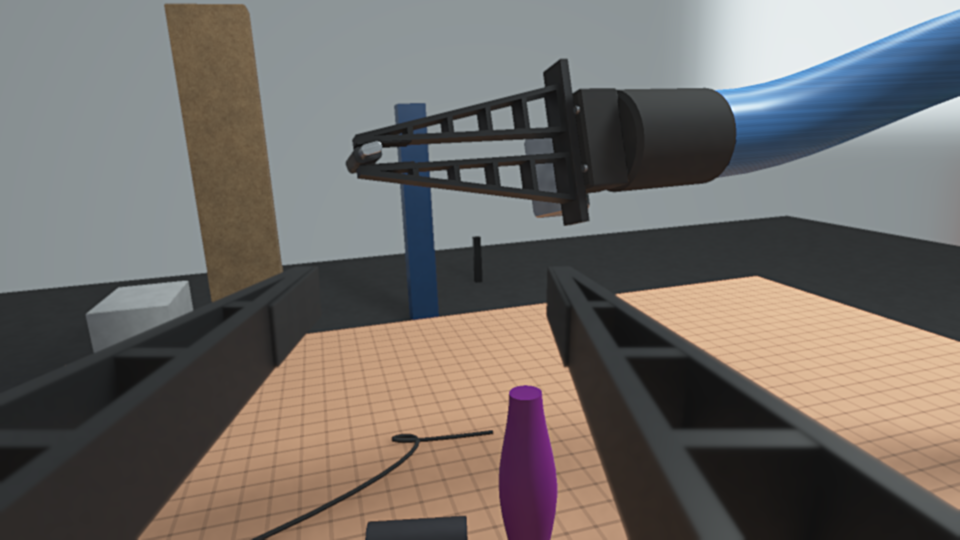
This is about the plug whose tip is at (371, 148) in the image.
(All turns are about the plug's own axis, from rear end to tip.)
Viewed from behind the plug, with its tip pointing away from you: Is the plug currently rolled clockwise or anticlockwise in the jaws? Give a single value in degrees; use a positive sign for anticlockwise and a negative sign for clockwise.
-12.6
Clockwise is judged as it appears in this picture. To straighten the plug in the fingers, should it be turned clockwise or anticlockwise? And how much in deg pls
clockwise, 12.6 degrees
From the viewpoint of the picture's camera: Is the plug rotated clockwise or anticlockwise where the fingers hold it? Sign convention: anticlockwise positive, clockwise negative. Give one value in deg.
12.6
